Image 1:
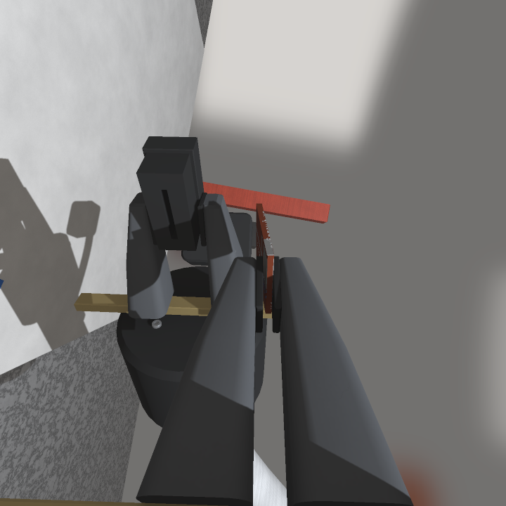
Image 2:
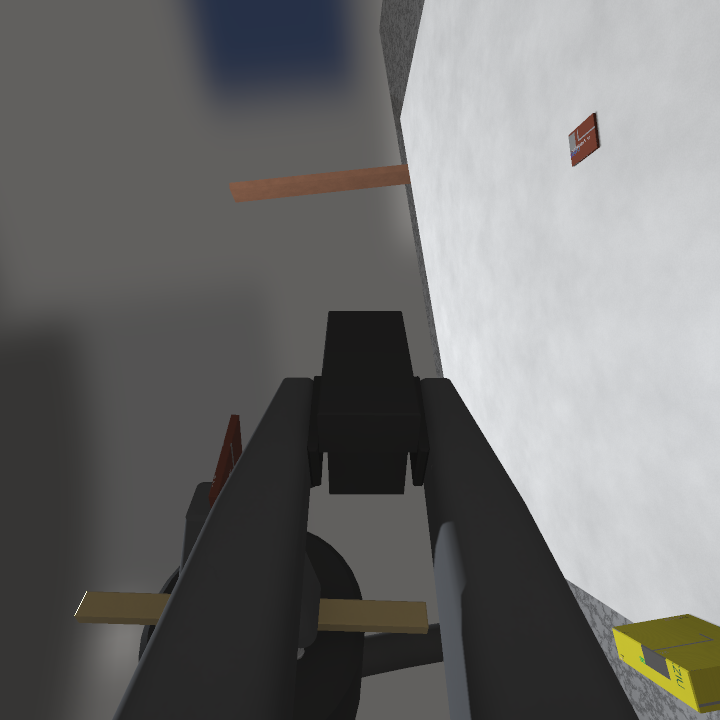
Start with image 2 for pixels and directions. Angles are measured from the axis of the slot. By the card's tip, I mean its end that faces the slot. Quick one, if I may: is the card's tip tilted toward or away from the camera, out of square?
Toward

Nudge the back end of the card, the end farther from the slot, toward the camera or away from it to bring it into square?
Toward the camera

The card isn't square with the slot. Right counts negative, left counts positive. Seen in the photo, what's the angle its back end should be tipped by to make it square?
-5°

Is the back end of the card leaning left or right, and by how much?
Left, 5°

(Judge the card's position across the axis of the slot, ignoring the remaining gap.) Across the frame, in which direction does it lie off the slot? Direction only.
left

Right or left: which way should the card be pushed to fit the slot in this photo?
It should be pushed to the right.
